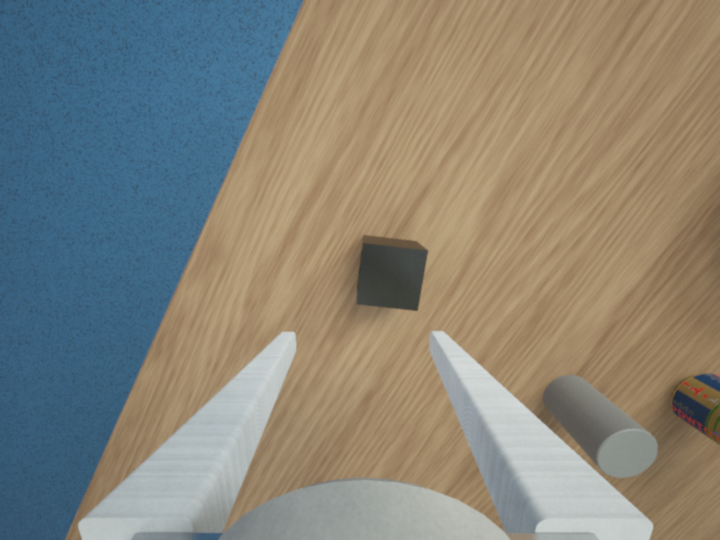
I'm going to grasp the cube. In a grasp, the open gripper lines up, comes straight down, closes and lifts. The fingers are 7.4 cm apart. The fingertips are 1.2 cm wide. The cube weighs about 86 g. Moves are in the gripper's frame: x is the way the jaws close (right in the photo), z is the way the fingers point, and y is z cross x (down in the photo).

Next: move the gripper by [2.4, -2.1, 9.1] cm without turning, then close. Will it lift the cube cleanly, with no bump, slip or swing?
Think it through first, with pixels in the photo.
Open fingertips: [346, 265] and [434, 265]
Their height above the table: 1.0 cm
Way in: clear.
The fingers overlap it by 3.6 cm from their tips.
Width at the pads: 4.6 cm
Once gripped, the pads press on it about 5° from head-on.
Weight: about 86 g
Center of mass: [388, 270], 0.1 cm horizontally from the middle of where it's gripped
The pads can hold that.
Answer: Yes

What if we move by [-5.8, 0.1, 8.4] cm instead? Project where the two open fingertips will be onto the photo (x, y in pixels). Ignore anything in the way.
[248, 294] and [337, 294]

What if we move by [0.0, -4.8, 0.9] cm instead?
[293, 252] and [430, 251]

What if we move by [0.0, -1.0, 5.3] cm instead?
[310, 293] and [413, 292]

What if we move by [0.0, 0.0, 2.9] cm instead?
[305, 319] and [419, 319]
